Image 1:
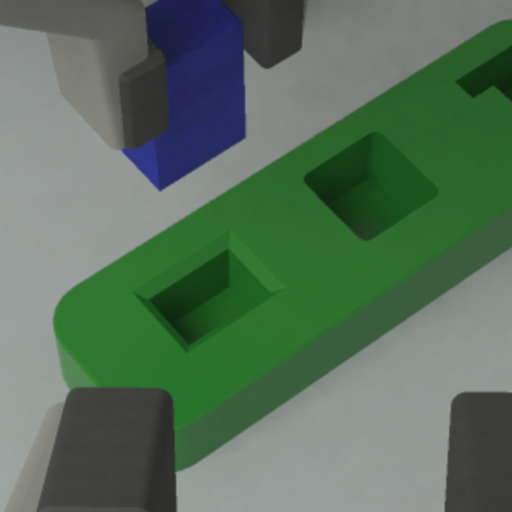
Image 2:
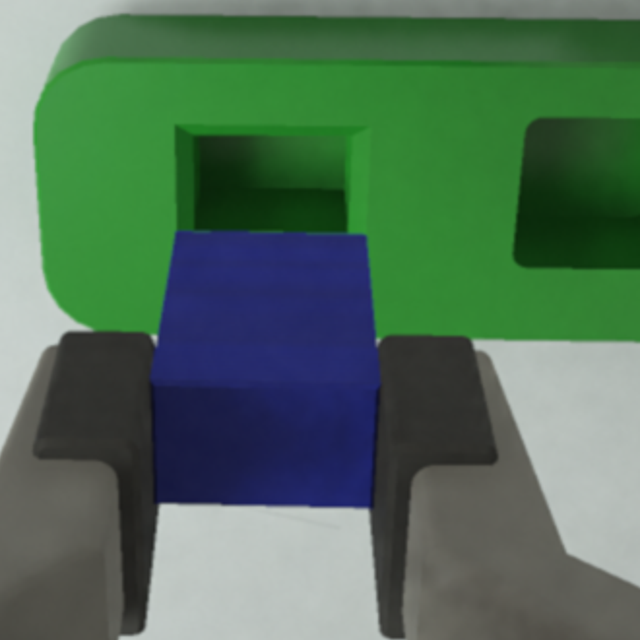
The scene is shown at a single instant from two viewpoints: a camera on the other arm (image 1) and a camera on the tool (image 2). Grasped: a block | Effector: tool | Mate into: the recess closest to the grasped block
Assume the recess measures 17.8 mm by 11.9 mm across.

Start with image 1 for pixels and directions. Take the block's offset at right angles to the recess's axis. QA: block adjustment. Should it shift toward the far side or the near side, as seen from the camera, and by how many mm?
Near side, 5 mm

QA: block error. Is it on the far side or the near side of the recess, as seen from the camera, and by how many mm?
Far side, 5 mm

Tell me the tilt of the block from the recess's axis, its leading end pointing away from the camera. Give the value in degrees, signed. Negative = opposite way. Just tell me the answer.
0

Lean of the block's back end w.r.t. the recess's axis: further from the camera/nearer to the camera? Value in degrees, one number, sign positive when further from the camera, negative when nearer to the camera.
0

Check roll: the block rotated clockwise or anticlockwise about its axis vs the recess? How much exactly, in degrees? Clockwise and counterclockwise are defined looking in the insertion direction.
0 degrees

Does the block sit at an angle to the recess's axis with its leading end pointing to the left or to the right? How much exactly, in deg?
Right, 1 degree

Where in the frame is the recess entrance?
(209, 289)

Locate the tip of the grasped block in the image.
(182, 144)

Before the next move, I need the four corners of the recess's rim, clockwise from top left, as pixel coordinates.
(147, 293), (228, 241), (270, 286), (189, 339)

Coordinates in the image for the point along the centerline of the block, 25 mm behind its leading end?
(173, 35)

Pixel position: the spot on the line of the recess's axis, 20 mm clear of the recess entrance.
(206, 223)

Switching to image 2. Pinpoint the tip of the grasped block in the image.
(270, 287)

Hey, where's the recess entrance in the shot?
(271, 191)

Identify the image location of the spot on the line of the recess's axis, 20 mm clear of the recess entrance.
(270, 271)

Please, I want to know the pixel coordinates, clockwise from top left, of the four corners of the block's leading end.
(175, 229), (366, 232), (361, 342), (177, 339)

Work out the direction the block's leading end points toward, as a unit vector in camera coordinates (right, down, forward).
[0.03, -0.48, 0.88]

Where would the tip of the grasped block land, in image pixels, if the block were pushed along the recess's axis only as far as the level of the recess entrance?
(272, 142)

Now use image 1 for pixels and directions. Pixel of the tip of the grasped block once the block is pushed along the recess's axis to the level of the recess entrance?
(188, 267)
